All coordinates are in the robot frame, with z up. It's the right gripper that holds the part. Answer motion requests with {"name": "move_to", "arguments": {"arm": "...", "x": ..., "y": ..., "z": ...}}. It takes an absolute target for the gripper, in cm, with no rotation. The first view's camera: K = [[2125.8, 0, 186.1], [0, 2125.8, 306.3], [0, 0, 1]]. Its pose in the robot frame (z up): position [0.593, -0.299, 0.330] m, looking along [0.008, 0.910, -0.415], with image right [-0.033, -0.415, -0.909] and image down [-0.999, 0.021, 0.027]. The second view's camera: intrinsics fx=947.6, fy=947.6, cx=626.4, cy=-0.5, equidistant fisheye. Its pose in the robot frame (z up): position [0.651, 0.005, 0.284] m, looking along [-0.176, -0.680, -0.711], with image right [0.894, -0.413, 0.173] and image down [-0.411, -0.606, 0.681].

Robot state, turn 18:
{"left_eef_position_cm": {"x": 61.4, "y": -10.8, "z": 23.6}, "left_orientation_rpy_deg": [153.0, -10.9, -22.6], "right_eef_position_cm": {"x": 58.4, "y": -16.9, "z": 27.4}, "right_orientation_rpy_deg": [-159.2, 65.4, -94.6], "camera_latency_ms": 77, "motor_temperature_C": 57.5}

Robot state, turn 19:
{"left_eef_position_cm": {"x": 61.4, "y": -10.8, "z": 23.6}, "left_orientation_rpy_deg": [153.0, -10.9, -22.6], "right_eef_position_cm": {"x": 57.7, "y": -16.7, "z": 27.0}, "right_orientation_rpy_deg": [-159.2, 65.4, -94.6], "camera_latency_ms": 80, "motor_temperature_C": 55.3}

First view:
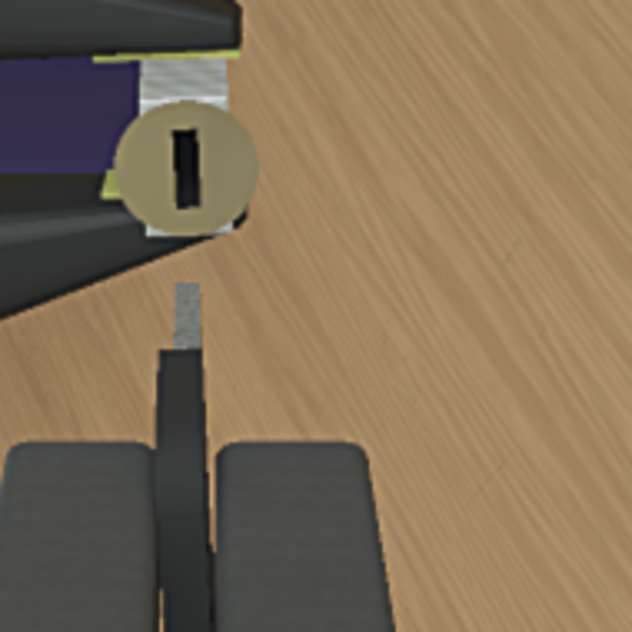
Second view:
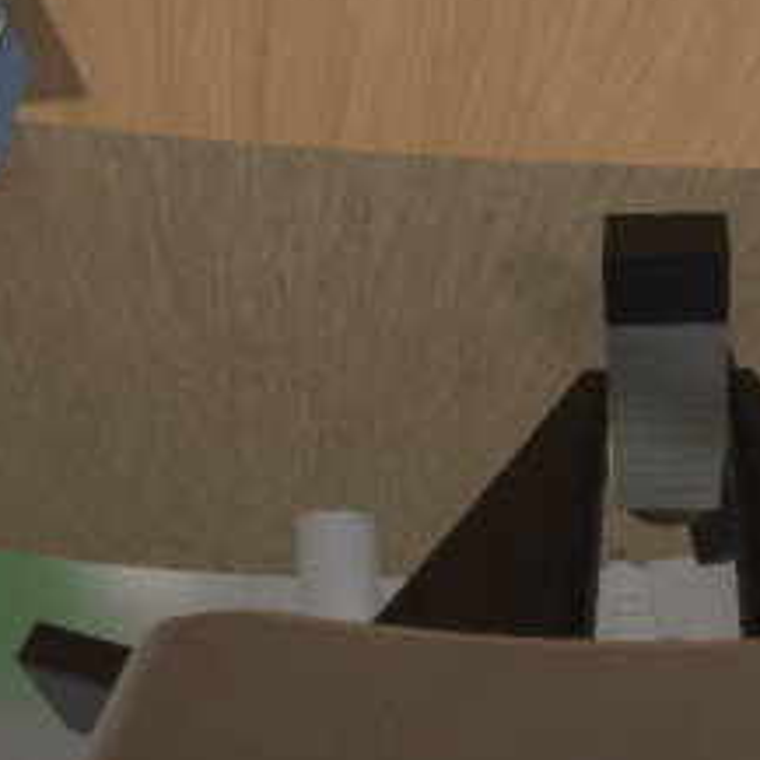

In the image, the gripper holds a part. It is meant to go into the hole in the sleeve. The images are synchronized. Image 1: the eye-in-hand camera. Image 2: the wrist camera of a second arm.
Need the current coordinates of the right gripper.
{"x": 57.7, "y": -16.7, "z": 27.0}
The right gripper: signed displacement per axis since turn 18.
{"x": -0.7, "y": 0.2, "z": -0.4}
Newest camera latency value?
80 ms
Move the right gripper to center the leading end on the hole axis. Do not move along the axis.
{"name": "move_to", "arguments": {"arm": "right", "x": 58.4, "y": -17.0, "z": 27.1}}
